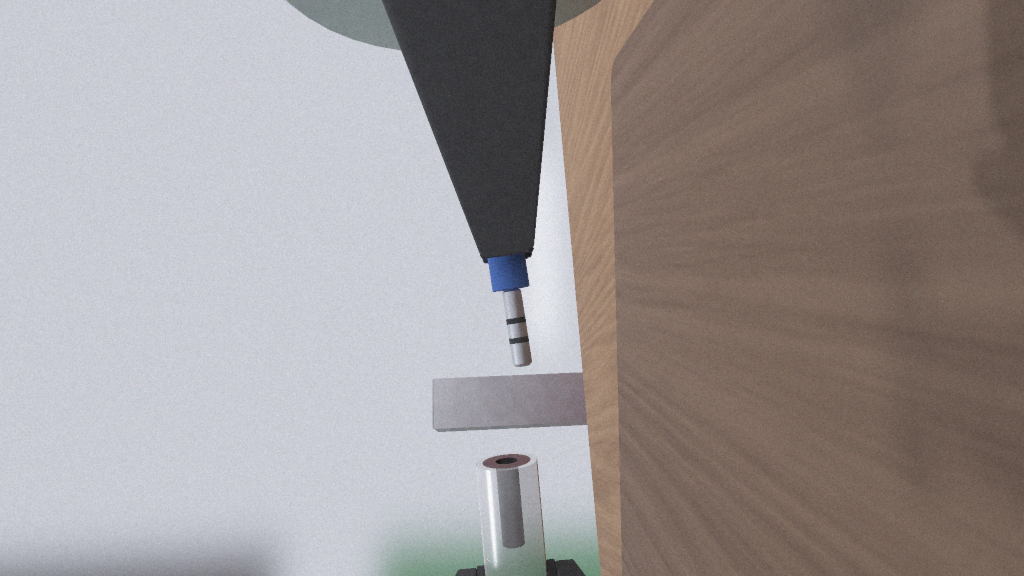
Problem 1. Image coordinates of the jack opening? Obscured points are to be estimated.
(506, 461)
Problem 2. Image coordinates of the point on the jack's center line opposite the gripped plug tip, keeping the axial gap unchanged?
(498, 370)
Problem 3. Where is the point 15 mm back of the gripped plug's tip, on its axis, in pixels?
(510, 283)
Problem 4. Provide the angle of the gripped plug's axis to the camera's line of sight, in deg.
85°
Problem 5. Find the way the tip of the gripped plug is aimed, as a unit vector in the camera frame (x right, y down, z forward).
[0.15, 0.99, -0.06]
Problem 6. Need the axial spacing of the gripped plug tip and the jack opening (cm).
1.55 cm
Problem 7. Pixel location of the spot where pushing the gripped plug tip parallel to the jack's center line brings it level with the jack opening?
(530, 452)
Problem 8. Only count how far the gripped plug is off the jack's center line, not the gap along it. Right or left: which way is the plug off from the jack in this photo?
It's off to the right.
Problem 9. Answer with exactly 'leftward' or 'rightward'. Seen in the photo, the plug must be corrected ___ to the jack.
leftward
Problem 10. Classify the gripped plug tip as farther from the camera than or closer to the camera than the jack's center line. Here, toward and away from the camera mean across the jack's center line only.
Farther
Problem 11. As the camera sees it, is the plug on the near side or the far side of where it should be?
the far side
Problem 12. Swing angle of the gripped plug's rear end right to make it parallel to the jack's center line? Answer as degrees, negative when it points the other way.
4
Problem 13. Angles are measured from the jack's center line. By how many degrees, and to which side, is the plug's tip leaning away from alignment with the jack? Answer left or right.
4 degrees, right
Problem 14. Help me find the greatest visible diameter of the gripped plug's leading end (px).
14 px
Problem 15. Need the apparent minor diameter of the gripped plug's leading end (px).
1 px
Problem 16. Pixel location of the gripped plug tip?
(523, 365)
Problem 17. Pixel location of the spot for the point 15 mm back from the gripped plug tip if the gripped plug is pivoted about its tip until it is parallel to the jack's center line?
(515, 282)
